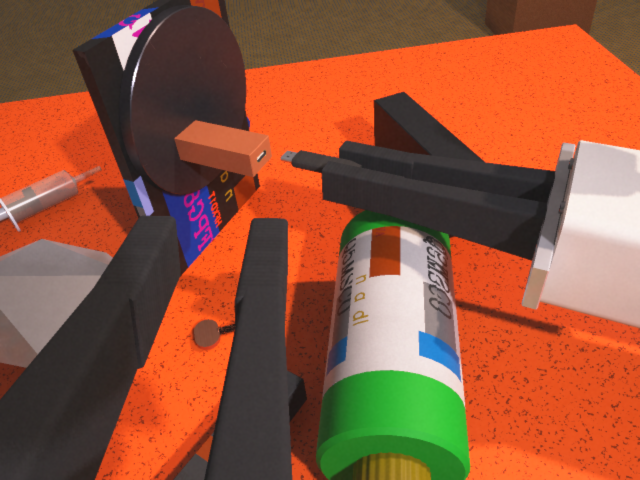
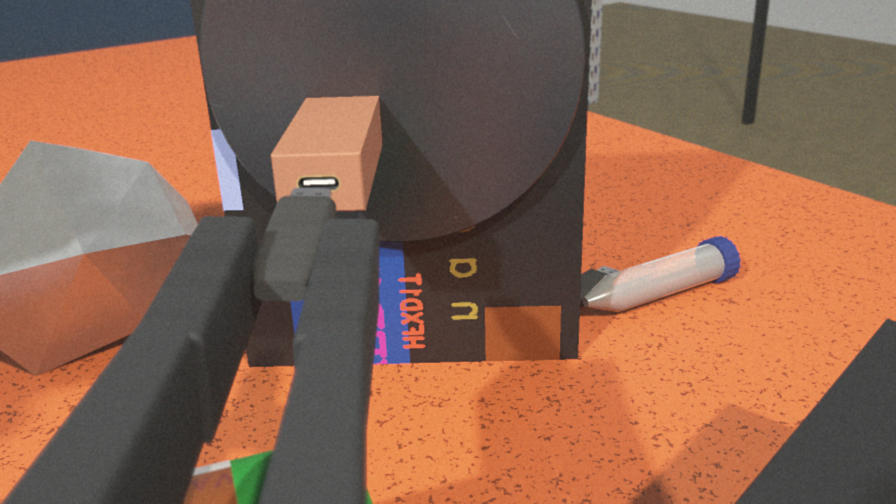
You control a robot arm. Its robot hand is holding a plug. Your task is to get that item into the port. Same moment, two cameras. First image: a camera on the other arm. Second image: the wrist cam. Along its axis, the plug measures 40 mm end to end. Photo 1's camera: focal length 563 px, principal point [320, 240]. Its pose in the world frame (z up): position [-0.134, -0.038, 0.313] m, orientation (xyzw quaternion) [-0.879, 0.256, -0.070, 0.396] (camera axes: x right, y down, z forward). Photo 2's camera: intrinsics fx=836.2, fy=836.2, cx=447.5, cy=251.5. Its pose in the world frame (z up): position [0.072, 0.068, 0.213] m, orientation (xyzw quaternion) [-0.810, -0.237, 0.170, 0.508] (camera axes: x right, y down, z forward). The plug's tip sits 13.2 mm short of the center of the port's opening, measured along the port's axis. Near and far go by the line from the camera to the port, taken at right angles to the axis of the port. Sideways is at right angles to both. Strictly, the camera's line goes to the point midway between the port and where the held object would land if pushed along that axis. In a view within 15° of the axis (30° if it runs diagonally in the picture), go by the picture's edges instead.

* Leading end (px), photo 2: [311, 193]
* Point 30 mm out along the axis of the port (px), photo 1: [313, 167]
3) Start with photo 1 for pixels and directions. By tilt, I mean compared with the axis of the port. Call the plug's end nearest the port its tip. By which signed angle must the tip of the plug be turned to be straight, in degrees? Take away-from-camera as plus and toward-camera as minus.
+2°
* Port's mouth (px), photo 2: [318, 183]
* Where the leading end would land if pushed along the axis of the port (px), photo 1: [261, 150]
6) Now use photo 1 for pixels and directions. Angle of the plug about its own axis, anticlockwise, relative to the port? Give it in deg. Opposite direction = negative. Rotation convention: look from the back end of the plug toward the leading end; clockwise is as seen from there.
-4
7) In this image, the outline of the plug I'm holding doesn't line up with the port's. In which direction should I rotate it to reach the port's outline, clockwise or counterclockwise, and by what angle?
Counterclockwise, 4°.
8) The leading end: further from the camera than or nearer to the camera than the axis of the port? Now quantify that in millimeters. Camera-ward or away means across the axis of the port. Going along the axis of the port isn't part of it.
1 mm nearer
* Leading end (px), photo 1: [283, 155]
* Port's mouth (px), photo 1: [261, 156]
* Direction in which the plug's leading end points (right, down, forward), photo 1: [-0.91, -0.24, 0.34]
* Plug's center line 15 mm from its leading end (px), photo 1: [310, 161]
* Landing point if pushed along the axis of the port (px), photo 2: [321, 171]
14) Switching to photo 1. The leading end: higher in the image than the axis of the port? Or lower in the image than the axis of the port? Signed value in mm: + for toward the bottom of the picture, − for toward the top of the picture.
-3
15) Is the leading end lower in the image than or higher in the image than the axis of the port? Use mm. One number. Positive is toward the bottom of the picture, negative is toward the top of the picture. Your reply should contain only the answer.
-3
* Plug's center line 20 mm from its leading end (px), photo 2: [298, 235]
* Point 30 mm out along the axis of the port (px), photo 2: [294, 240]
